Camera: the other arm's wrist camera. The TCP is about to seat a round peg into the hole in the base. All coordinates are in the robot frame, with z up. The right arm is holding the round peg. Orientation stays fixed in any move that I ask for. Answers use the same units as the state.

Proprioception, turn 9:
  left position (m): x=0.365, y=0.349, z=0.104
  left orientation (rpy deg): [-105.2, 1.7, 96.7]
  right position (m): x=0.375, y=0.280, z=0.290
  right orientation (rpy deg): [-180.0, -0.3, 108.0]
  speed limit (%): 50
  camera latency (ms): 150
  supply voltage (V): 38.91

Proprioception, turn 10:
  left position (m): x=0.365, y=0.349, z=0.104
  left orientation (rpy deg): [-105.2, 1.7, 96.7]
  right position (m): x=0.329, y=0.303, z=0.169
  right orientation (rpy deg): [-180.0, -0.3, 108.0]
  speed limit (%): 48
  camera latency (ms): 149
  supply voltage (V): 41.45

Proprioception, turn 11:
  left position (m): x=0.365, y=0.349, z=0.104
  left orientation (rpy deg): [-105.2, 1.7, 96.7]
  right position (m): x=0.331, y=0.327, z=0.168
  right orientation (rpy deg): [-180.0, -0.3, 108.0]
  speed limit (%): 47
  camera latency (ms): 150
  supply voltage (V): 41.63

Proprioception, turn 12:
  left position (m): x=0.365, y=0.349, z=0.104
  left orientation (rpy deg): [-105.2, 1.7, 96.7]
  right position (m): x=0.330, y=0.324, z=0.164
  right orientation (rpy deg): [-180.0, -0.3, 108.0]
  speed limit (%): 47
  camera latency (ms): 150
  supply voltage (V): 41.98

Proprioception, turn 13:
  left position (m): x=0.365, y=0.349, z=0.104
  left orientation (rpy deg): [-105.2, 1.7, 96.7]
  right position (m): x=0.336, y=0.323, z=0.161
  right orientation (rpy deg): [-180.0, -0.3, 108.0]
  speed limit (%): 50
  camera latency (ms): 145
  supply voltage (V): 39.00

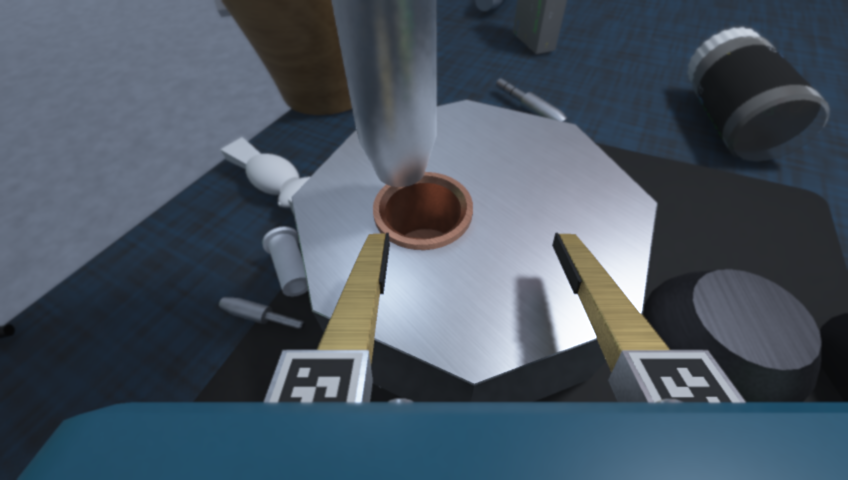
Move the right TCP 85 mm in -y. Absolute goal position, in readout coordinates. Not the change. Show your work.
Now at x=0.336, y=0.323, z=0.161
Move by x=0.000, y=-0.085, z=0.000
x: 0.336 + 0.000 = 0.336
y: 0.323 - 0.085 = 0.238
z: 0.161 + 0.000 = 0.161
So: x=0.336, y=0.238, z=0.161
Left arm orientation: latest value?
[-105.2, 1.7, 96.7]
